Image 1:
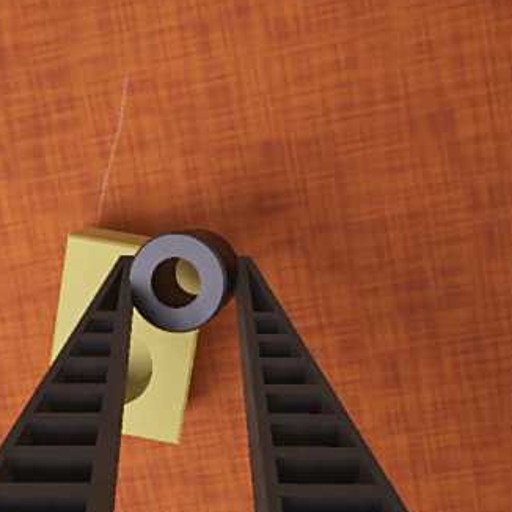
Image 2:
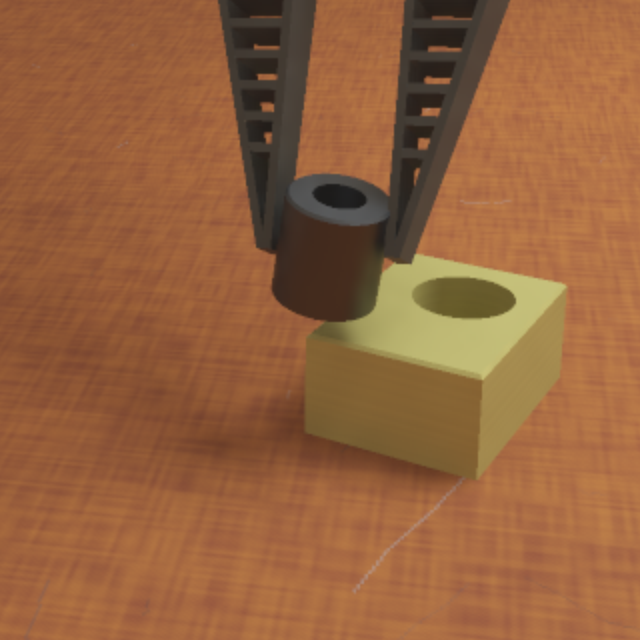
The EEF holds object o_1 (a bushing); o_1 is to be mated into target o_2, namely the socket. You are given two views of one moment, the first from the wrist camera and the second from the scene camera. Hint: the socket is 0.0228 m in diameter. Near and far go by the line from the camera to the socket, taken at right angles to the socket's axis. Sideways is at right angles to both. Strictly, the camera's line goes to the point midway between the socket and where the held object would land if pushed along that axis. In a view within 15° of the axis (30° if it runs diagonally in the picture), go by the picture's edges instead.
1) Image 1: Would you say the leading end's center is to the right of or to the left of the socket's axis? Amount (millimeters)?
Right, 8.7 mm

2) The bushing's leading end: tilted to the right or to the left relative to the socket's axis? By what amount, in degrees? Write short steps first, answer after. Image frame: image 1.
Leading end at (196, 272)
20 mm back along its center line: (179, 281)
If it were straight, that would be at (192, 287)
The difference has a component of 14.5 px to the left
At about 4.5 px/mm, that's 14.5 / 4.5 = 3.2 mm
Its rear end leans asin(3.2 / 20) = 9° that way, so its leading end points to the right
=> Right, 9 degrees

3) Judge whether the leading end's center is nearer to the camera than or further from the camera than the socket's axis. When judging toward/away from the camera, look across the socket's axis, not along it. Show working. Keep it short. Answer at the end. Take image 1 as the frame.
Image 1: leading end at (196, 272), socket at (111, 366)
Image 2: leading end at (323, 293), socket at (463, 297)
Let g be the gap along the axis, d the offset away from image 1's camera, and s the offset to the right in image 1
s ≈ 8.7 mm
In image 1 it looks -30.8 mm out along the axis: 0.36 g + 0.93 d - 0.07 s = -30.8
In image 2 it looks -1.3 mm out along the axis: 0.91 g + 0.32 d + 0.25 s = -1.3
Solving: g = 8.8 mm, d = -35.9 mm
=> Nearer
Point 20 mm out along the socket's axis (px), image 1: (96, 392)
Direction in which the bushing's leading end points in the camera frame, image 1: [0.22, -0.03, 0.97]
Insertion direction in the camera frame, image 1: [0.07, -0.10, 0.99]
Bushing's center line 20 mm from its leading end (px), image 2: (337, 210)
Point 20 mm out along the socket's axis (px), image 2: (467, 213)
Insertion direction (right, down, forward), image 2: [0.03, 0.94, 0.34]
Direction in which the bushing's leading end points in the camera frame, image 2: [-0.07, 0.89, 0.45]
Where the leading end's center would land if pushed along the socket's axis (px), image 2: (322, 331)
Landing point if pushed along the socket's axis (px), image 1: (198, 267)
